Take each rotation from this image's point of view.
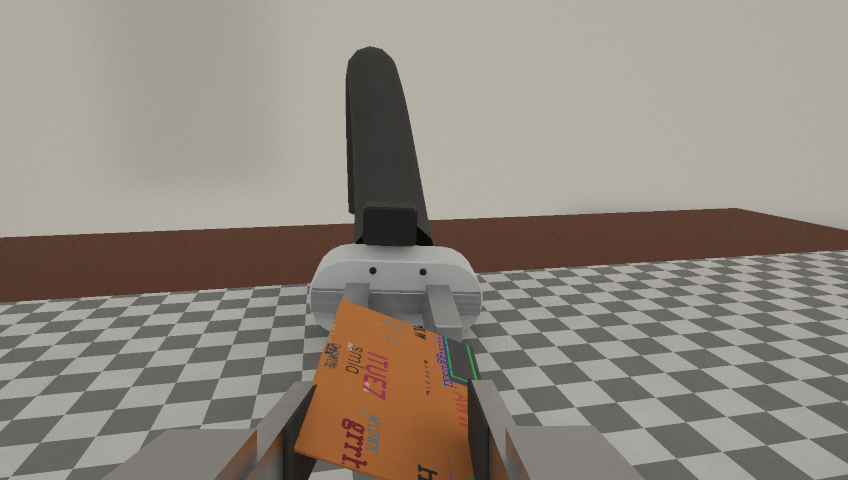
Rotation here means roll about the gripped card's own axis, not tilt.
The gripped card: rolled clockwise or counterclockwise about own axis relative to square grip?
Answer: clockwise
